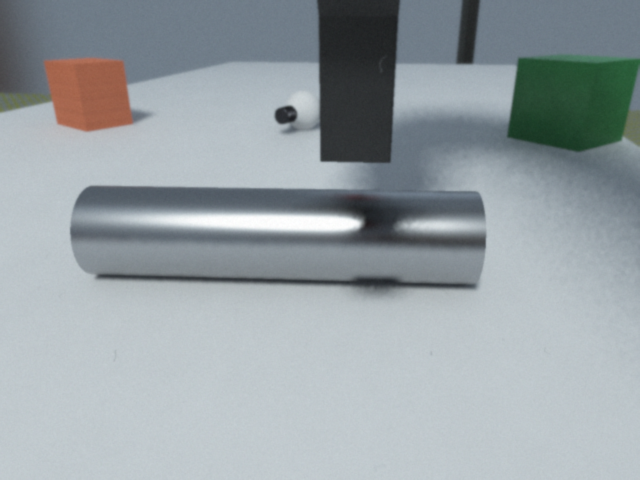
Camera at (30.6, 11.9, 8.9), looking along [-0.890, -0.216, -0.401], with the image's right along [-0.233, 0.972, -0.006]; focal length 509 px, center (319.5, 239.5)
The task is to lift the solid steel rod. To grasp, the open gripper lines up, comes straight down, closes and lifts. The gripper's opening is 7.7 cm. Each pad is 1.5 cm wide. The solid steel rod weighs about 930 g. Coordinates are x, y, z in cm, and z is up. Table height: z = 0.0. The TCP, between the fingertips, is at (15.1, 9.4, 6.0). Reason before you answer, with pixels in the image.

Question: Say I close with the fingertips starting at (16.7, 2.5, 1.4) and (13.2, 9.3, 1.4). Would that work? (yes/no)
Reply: Open fingertips: (148, 255) and (362, 233)
Their height above the table: 1.4 cm
Way in: a finger hits the solid steel rod at (371, 193).
Answer: no
